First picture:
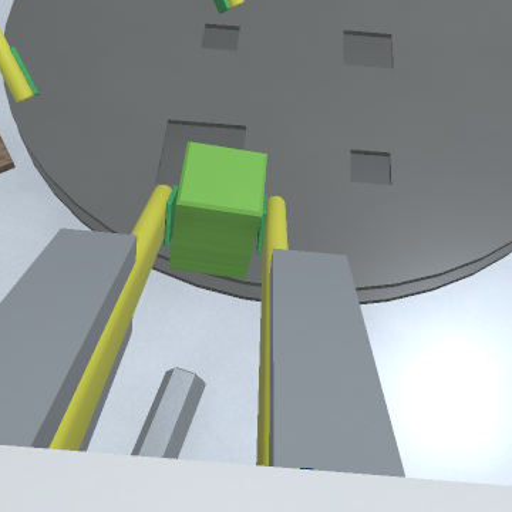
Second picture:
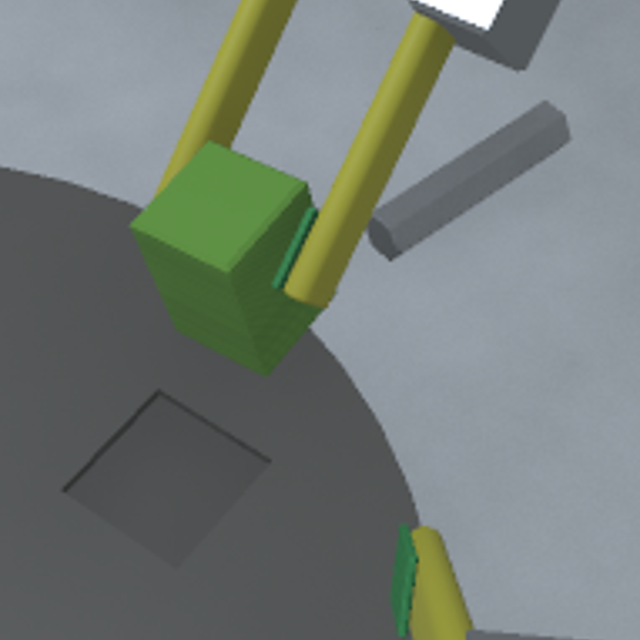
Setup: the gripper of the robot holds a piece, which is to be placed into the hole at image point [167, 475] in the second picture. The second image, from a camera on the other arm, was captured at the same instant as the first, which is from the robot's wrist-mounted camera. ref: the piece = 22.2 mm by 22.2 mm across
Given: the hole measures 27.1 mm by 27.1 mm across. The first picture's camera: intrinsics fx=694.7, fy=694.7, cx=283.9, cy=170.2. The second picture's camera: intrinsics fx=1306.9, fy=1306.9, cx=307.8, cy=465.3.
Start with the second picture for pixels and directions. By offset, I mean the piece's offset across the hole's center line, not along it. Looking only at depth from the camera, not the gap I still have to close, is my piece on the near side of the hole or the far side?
It's on the far side.

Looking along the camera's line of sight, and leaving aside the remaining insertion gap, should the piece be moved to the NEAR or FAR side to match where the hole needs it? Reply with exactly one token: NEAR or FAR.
NEAR

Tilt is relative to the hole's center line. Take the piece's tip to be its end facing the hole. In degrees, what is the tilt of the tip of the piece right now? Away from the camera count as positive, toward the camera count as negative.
-2°

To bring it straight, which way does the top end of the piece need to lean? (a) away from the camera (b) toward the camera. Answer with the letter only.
b

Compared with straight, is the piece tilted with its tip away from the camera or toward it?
It's tilted with its tip toward the camera.

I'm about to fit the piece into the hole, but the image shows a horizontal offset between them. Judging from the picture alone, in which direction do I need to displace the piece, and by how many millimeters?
Left, 21 mm.

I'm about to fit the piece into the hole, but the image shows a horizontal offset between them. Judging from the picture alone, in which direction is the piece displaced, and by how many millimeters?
Right, 21 mm.

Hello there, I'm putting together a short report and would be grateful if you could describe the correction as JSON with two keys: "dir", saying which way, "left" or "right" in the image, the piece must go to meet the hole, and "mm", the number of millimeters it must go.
{"dir": "left", "mm": 21}

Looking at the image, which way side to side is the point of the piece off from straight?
Right
